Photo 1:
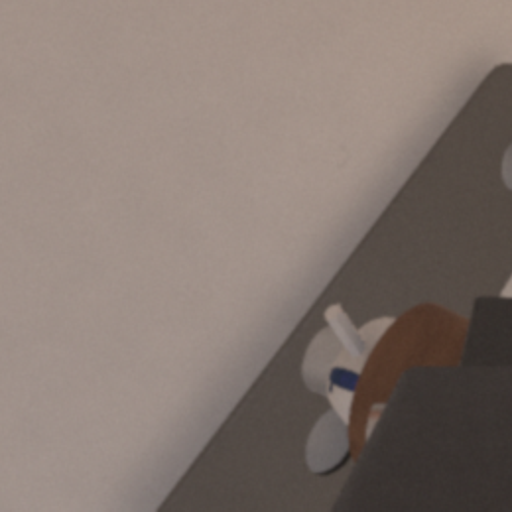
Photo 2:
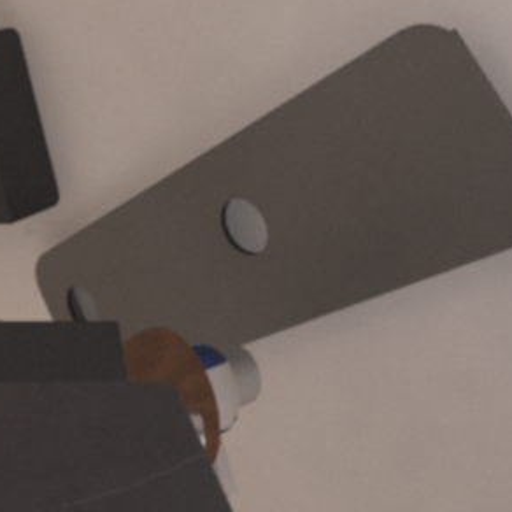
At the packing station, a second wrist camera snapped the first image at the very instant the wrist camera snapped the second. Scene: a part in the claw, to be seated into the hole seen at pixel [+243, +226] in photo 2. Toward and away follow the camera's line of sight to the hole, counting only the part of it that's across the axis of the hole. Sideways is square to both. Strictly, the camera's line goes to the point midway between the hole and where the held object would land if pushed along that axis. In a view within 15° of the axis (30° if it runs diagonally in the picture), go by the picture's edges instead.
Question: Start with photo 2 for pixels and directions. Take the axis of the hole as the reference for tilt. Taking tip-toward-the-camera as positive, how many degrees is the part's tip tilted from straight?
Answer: 3 degrees
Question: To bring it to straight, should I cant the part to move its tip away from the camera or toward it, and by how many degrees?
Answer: Tip away from the camera, 3°
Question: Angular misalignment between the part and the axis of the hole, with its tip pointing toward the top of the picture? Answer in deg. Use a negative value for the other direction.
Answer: -10
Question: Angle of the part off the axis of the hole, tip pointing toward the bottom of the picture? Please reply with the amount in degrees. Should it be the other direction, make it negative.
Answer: 10
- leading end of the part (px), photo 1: [325, 356]
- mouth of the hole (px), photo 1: [334, 440]
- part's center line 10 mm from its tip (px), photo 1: [377, 376]
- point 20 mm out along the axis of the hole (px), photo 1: [415, 480]
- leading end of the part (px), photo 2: [242, 373]
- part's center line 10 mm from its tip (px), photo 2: [198, 390]
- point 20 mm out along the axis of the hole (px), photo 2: [170, 266]
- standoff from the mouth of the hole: 11.4 mm
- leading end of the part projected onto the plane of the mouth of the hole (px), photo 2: [280, 345]
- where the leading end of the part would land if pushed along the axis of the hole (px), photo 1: [281, 337]
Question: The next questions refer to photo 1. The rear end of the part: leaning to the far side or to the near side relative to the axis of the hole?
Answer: far side
